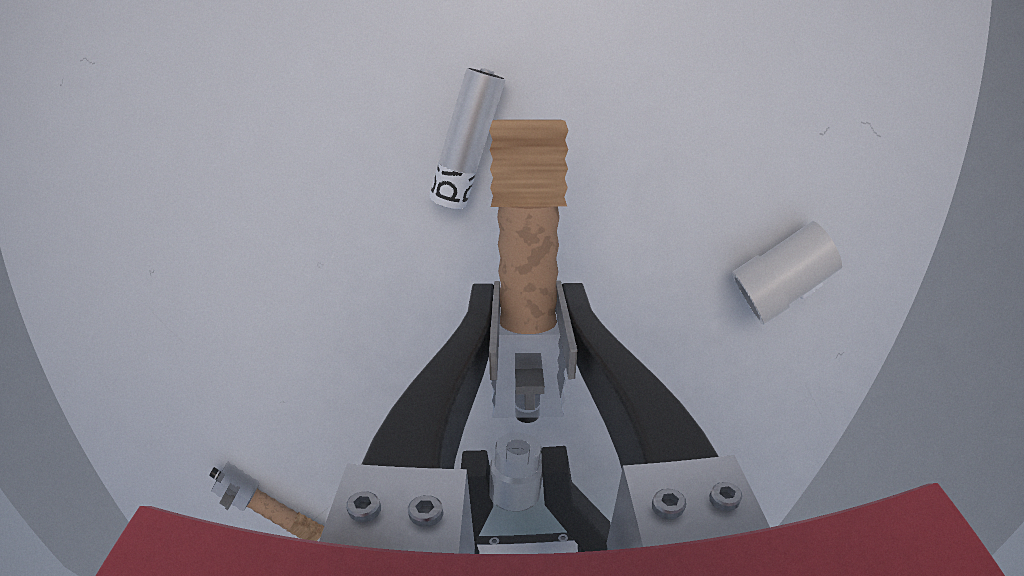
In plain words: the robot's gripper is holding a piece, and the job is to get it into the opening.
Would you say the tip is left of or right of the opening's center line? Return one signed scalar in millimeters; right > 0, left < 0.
1.9
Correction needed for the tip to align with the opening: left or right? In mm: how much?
1.9 mm left
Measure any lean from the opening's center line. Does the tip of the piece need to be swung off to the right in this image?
No.
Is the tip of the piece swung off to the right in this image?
Yes.
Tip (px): (527, 416)
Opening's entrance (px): (518, 446)
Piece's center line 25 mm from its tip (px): (527, 346)
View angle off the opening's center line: 49°
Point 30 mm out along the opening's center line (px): (524, 370)
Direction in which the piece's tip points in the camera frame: [0.01, 0.93, 0.37]
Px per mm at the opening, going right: 3.0
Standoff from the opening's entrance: 13.1 mm
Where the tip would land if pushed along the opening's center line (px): (524, 446)
